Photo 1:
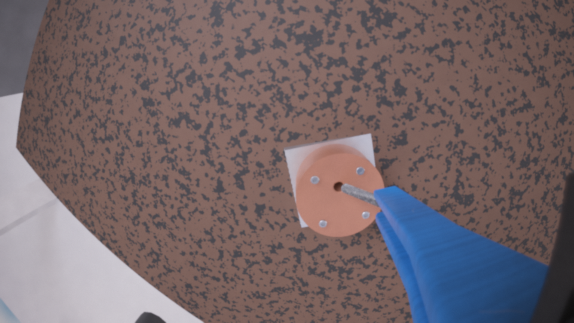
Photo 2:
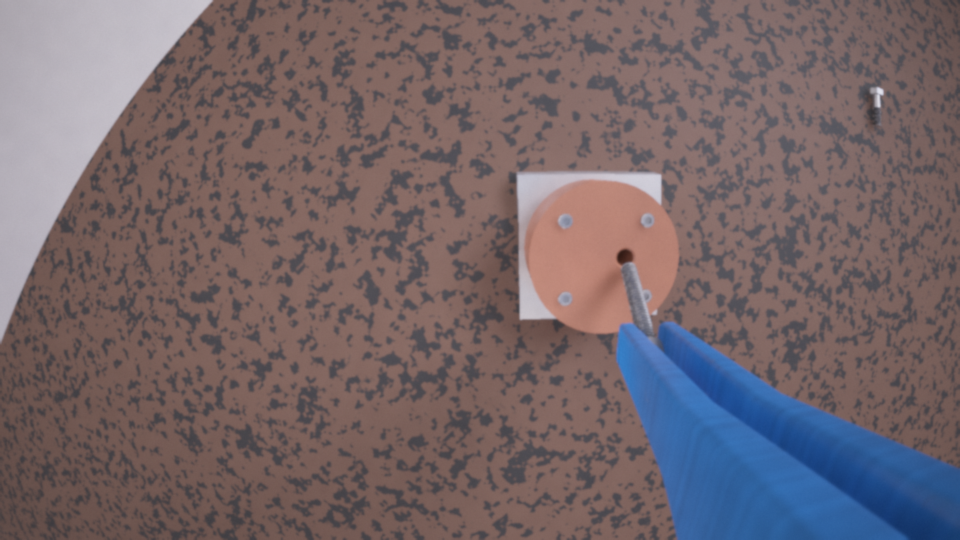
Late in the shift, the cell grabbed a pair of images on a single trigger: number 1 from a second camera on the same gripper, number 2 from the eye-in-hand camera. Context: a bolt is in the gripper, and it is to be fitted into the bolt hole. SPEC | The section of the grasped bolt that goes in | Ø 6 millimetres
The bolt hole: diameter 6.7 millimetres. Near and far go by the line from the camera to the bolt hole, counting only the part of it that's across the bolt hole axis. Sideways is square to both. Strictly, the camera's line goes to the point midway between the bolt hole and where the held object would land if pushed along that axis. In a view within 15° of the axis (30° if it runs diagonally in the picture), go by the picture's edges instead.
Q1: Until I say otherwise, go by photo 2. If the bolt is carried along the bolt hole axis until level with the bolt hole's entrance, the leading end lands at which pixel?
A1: (625,266)
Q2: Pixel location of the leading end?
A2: (628,268)
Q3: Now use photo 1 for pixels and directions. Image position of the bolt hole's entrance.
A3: (339,187)
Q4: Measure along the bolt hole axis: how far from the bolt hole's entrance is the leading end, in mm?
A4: 3.5 mm
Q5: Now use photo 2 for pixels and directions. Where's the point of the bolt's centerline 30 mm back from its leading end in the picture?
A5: (643,330)
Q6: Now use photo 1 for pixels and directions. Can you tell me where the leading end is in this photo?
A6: (344,187)
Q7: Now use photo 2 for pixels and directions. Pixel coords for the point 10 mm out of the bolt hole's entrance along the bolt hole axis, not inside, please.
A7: (632,263)
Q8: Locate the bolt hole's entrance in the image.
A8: (625,258)
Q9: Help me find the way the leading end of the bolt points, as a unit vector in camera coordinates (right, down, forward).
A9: [0.05, -0.66, 0.75]
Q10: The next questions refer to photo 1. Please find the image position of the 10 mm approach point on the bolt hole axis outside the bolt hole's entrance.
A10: (341,193)
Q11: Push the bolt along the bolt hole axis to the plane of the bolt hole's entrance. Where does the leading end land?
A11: (343,185)
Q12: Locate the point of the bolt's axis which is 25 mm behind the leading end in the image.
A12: (373,199)
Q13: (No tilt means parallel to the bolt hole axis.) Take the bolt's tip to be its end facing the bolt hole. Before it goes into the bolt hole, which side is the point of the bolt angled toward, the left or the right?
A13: It's angled toward the left.
